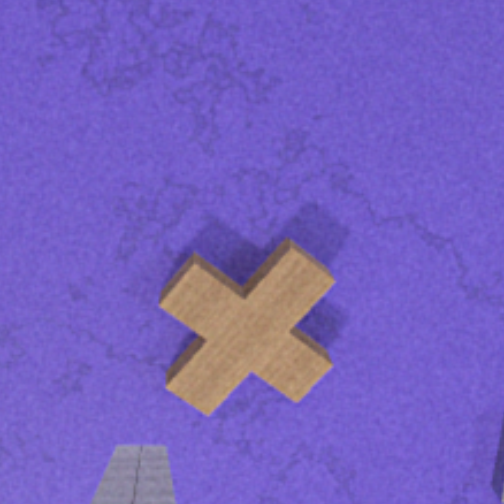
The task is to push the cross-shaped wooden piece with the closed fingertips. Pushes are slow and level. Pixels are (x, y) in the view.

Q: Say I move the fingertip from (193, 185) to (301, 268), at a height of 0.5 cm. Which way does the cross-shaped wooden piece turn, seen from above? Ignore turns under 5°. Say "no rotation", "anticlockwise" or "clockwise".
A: clockwise
